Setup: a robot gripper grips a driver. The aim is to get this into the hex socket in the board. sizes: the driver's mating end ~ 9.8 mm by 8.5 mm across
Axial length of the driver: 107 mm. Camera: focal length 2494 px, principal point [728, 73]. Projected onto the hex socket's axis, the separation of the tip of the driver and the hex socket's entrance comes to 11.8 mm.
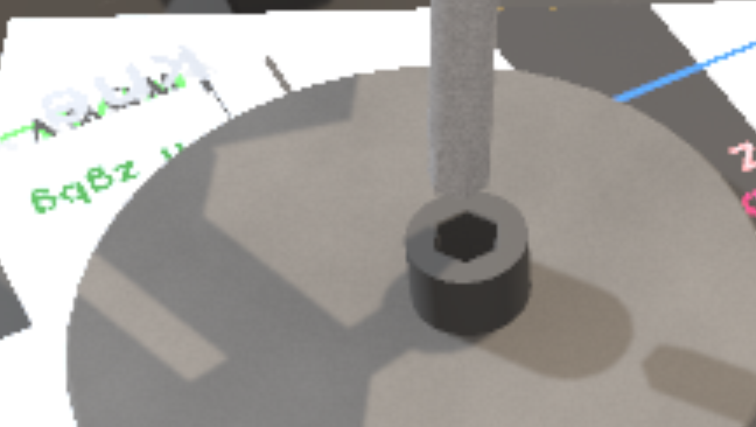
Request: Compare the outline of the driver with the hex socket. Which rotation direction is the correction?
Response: Clockwise

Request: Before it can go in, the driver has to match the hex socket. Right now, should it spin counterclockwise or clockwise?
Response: clockwise

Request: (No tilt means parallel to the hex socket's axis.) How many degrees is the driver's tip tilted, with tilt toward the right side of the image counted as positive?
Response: -5°

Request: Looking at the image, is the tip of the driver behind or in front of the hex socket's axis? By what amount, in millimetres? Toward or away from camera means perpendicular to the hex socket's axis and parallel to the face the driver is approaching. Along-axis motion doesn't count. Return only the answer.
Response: 0.9 mm behind

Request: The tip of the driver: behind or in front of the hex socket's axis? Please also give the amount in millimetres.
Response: 0.9 mm behind

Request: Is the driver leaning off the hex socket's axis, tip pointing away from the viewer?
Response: No

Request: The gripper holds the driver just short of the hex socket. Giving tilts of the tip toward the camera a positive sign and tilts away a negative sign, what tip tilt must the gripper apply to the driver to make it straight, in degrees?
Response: -2°
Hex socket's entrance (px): [466, 236]
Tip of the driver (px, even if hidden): [458, 181]
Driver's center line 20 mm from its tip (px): [461, 85]
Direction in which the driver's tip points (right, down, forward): [-0.10, 0.74, 0.67]
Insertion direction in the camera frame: [-0.02, 0.71, 0.70]
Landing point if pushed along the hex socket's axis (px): [462, 232]
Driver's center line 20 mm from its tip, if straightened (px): [450, 88]
